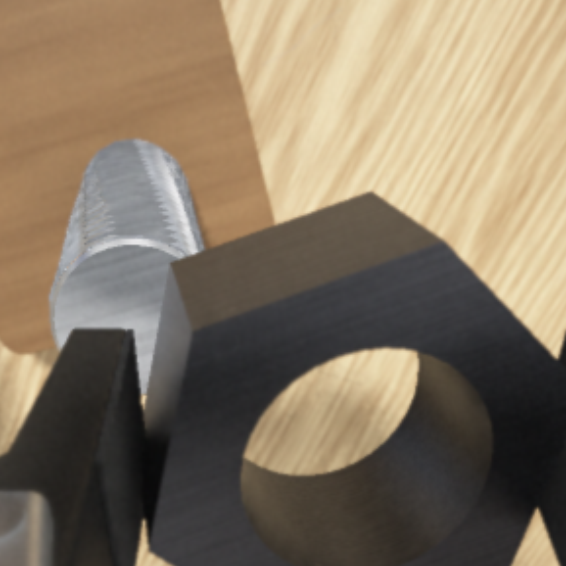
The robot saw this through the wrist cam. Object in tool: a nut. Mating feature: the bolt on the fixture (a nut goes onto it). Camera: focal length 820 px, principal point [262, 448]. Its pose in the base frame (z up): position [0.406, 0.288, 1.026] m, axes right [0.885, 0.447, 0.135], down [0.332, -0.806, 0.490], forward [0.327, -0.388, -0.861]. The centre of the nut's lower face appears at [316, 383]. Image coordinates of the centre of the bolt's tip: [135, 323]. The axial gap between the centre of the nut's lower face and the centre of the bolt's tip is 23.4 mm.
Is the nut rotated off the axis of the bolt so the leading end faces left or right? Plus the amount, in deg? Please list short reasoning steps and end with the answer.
Leading end at [316, 383]
20 mm back along its center line: [368, 469]
If it were straight, that would be at [356, 472]
The difference has a component of 11.8 px right
At about 10.49 px/mm, that's 11.8 / 10.49 = 1.1 mm
Its back end leans asin(1.1 / 20) = 3° that way, so its leading end points left
=> left, 3°

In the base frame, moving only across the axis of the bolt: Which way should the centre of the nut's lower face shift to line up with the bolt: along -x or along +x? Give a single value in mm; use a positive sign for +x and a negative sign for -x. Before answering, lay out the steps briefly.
Move right ≈ -20.6 mm, along [0.80, 0.60, 0.00]
Move to the far side ≈ -3.3 mm, along [0.60, -0.80, 0.00]
x: -20.6 × 0.8 + -3.3 × 0.6 = -18.5 mm
=> -18.5

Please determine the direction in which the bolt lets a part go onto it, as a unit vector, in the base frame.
[0.00, 0.00, -1.00]

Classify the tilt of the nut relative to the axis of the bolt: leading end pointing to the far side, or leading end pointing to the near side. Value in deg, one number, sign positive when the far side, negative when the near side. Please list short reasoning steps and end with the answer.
Leading end at [316, 383]
20 mm back along its center line: [368, 469]
If it were straight, that would be at [356, 472]
The difference has a component of 0.2 px to the near side
At about 8.82 px/mm, that's 0.2 / 8.82 = 0.0 mm
Its back end leans asin(0.0 / 20) = 0° that way
=> 0

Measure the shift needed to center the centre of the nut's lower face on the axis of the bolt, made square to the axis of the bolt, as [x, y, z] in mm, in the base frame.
[-18.4, -9.8, 0.0]

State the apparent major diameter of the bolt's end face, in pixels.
159 px

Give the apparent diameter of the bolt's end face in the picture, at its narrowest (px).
148 px

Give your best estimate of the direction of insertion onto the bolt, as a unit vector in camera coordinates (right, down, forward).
[-0.13, -0.49, 0.86]

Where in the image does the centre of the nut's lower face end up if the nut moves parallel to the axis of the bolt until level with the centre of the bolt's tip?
[284, 313]
